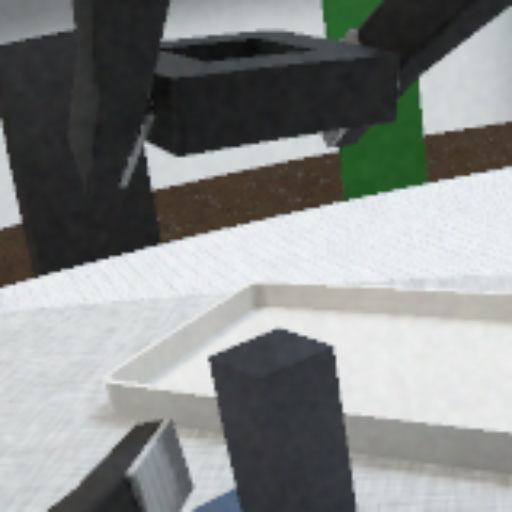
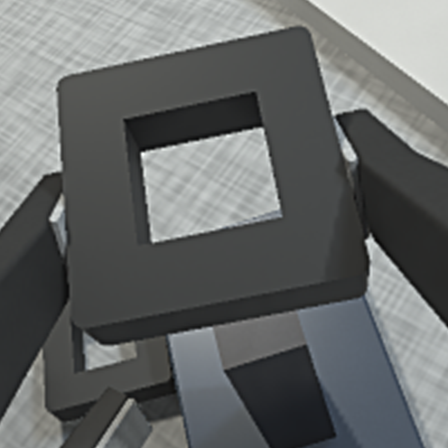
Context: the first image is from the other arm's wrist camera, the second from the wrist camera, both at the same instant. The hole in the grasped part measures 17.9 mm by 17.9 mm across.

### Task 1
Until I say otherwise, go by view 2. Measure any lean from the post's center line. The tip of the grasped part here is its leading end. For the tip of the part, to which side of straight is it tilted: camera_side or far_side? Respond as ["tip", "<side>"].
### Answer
["tip", "far_side"]
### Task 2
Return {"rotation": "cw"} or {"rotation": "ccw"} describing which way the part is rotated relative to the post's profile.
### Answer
{"rotation": "cw"}
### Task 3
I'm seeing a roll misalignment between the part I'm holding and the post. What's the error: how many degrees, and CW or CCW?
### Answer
6° CW
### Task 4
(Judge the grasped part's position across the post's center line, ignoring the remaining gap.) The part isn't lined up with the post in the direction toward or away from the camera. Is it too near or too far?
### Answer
Too far
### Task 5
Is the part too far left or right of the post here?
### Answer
right
